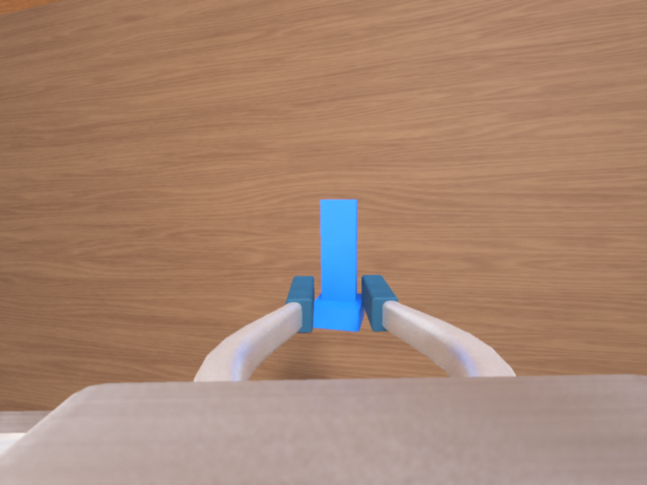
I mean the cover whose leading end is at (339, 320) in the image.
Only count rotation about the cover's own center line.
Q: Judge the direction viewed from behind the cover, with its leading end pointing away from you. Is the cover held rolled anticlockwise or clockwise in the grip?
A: Clockwise
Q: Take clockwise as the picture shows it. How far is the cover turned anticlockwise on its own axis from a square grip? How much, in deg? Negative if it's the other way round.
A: -14
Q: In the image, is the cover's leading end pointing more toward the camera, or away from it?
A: Away
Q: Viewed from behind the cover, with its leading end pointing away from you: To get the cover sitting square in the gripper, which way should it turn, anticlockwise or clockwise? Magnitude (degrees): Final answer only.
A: Anticlockwise, 14°
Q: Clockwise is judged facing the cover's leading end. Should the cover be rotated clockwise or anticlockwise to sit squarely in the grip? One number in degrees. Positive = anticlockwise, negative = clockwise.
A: -14
